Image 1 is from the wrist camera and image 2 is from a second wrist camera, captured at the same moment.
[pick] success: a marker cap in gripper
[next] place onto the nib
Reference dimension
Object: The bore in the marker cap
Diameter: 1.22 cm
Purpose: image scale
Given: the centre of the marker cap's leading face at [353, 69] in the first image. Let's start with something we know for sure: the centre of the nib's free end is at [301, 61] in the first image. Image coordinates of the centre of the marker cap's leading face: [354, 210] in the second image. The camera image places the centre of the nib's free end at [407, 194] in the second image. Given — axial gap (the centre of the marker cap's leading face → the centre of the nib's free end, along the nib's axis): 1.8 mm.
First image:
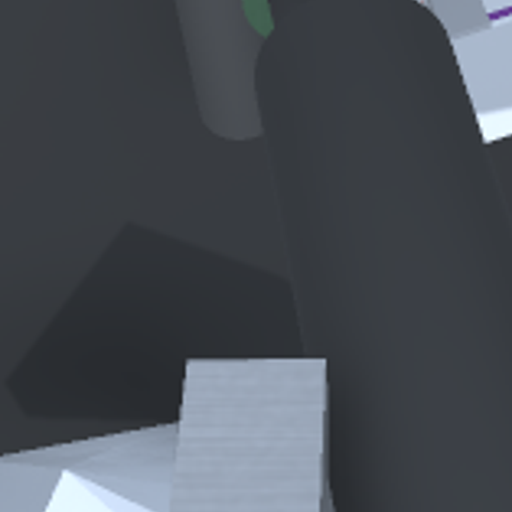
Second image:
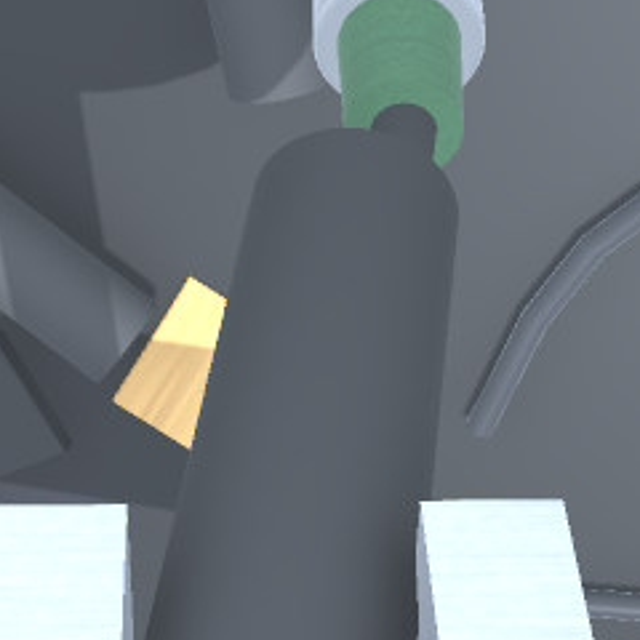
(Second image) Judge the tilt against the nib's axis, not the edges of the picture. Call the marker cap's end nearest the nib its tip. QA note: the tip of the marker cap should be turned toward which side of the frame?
Left
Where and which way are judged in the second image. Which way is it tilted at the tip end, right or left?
right
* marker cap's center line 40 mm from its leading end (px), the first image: [453, 446]
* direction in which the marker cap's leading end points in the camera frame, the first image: [-0.18, -0.60, 0.78]
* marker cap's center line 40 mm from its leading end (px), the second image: [286, 610]
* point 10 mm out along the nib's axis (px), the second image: [411, 276]
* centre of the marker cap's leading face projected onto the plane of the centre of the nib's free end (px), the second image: [354, 196]
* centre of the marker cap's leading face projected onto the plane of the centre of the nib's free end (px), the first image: [352, 56]
